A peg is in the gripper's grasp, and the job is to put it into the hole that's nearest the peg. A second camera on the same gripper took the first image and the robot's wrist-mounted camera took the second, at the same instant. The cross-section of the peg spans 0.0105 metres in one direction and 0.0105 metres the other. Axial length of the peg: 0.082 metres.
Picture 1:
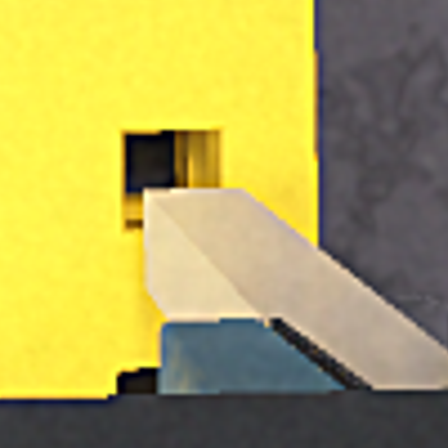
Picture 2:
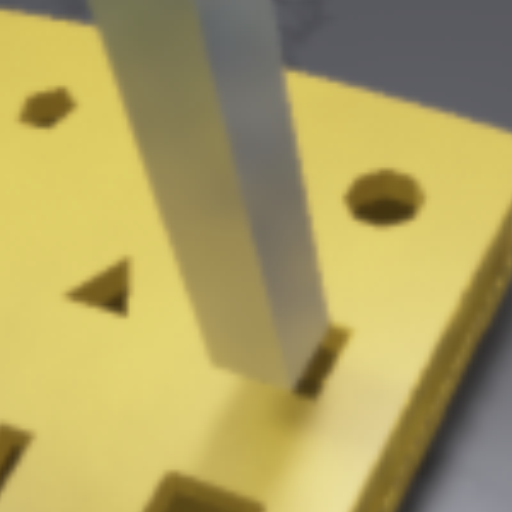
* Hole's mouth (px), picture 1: [173, 180]
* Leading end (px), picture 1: [194, 238]
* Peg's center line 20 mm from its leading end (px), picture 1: [236, 283]
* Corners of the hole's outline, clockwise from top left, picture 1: [123, 132], [221, 130], [223, 228], [125, 230]
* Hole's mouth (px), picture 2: [294, 350]
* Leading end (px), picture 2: [271, 344]
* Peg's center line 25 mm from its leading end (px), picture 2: [234, 204]
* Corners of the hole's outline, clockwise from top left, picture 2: [274, 305], [352, 330], [314, 398], [235, 370]
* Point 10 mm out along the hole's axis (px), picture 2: [287, 303]
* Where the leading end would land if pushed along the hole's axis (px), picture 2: [277, 380]
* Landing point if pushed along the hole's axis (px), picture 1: [175, 223]
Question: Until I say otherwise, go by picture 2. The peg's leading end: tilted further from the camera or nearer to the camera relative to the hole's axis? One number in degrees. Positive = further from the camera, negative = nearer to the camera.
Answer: -1
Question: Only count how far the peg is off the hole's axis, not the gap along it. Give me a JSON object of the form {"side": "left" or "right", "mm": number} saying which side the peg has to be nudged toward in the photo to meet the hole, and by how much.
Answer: {"side": "right", "mm": 3}
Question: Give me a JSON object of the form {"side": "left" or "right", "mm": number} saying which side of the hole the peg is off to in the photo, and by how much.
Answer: {"side": "left", "mm": 3}
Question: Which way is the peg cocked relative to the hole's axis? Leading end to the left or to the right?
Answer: Right
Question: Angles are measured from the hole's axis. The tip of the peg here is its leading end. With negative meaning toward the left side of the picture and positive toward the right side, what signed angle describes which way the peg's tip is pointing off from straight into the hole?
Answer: +3°
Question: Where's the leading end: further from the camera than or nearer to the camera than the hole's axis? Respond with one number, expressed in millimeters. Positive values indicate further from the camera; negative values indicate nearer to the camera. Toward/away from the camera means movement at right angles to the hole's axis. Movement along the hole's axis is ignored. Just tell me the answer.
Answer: -4
